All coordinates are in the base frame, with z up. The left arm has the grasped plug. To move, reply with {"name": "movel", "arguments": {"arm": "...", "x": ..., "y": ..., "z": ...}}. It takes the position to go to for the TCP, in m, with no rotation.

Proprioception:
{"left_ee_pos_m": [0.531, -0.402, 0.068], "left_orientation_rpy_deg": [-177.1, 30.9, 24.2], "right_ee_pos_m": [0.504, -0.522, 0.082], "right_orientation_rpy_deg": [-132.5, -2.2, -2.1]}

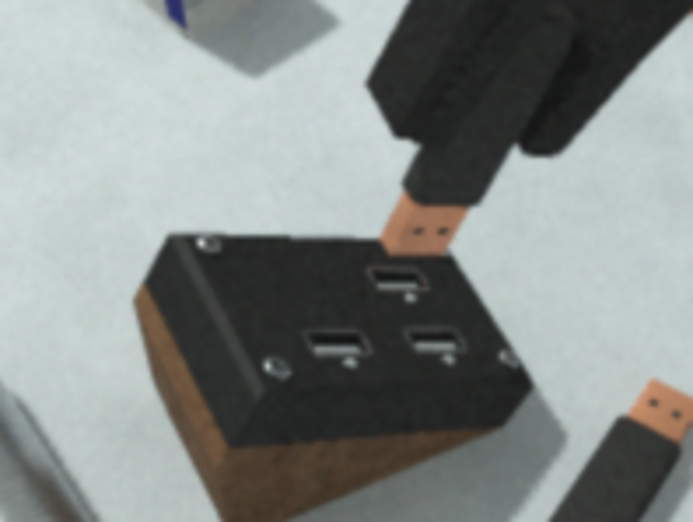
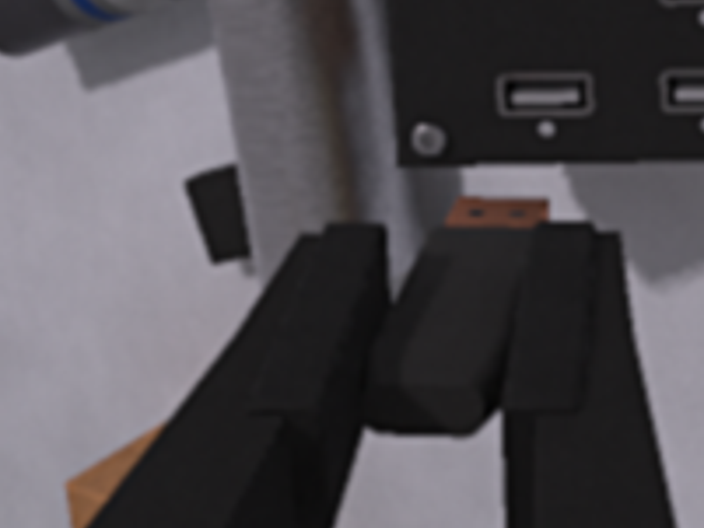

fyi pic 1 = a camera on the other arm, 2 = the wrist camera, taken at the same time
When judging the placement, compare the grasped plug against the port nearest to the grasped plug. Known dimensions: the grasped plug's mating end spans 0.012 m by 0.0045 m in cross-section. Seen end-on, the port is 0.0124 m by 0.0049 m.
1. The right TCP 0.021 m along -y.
{"name": "movel", "arguments": {"arm": "right", "x": 0.504, "y": -0.543, "z": 0.082}}
